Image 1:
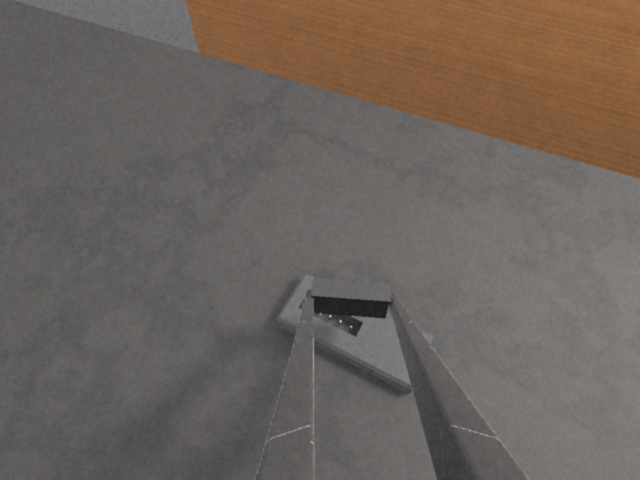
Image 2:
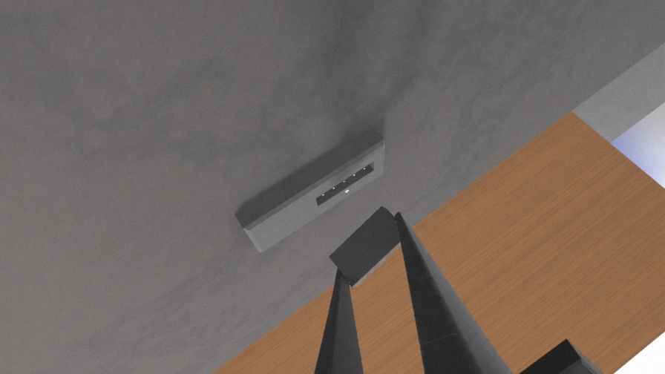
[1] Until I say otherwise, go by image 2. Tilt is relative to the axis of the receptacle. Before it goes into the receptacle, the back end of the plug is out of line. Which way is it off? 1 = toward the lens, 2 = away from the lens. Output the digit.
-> 2

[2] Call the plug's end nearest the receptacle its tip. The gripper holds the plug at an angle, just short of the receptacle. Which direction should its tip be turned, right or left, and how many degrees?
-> Right, 3.6 degrees

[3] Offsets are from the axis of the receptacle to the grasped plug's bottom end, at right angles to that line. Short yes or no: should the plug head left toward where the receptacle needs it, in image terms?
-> No

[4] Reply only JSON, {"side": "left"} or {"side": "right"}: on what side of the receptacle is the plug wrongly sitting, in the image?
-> {"side": "left"}
